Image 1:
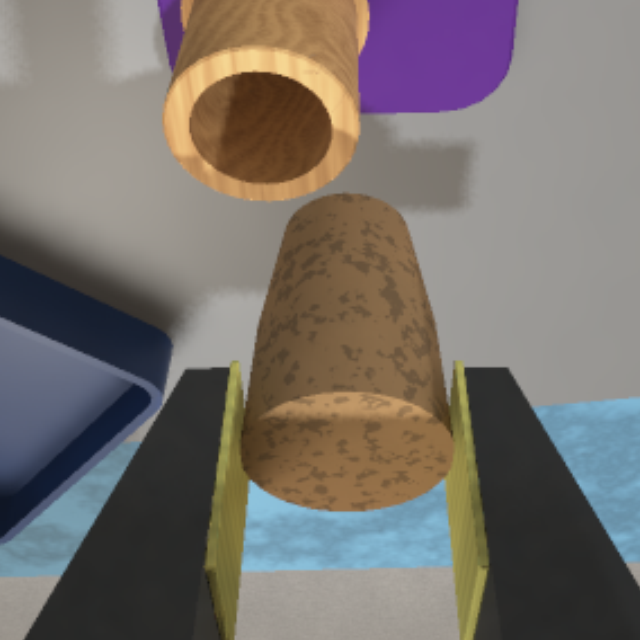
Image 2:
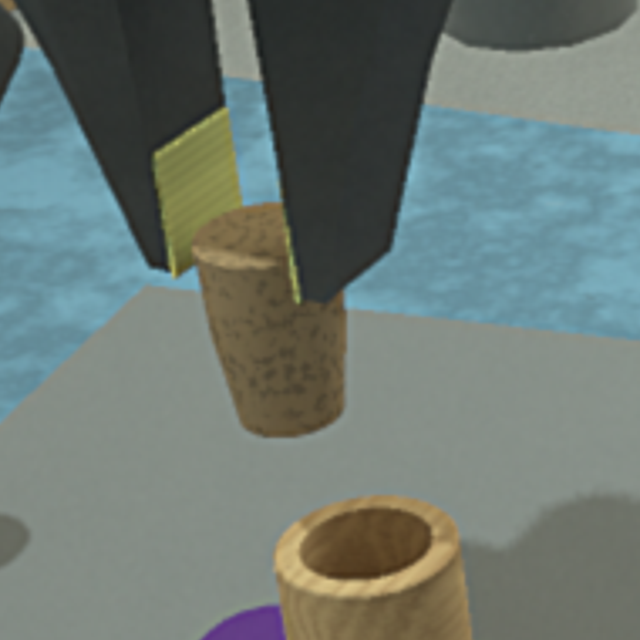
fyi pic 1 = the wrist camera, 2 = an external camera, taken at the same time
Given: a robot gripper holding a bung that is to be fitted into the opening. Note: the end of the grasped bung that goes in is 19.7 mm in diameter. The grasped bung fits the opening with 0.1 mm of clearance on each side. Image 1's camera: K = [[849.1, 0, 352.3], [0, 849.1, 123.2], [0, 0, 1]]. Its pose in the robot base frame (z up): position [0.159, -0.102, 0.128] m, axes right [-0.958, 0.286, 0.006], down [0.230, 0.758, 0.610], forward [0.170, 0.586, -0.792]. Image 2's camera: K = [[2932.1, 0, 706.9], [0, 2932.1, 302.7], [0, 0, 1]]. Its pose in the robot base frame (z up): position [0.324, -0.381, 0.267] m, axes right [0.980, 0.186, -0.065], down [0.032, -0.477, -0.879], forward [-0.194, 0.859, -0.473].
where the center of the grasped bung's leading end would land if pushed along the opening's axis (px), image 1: (346, 144)
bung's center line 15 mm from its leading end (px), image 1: (347, 337)
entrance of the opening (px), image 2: (366, 543)
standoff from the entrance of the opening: 18.8 mm
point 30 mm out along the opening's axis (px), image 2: (340, 367)
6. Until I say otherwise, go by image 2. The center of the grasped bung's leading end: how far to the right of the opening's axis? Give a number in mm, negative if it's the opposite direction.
-7.9
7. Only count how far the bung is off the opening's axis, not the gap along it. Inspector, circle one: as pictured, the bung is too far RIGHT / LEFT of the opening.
Left
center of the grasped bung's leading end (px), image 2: (292, 411)
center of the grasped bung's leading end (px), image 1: (346, 239)
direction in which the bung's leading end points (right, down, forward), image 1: [-0.01, -0.61, 0.79]
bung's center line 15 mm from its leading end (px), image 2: (278, 321)
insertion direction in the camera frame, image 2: [0.07, 0.88, 0.47]
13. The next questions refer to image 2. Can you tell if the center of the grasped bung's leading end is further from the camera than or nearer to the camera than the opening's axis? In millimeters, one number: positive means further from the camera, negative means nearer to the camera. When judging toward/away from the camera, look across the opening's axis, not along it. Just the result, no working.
9.3
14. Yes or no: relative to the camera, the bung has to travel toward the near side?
Yes
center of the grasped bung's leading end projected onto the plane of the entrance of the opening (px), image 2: (308, 519)
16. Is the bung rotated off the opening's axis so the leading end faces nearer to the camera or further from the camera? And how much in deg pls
0.0°
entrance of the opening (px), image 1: (261, 130)
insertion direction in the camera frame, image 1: [-0.01, -0.61, 0.79]
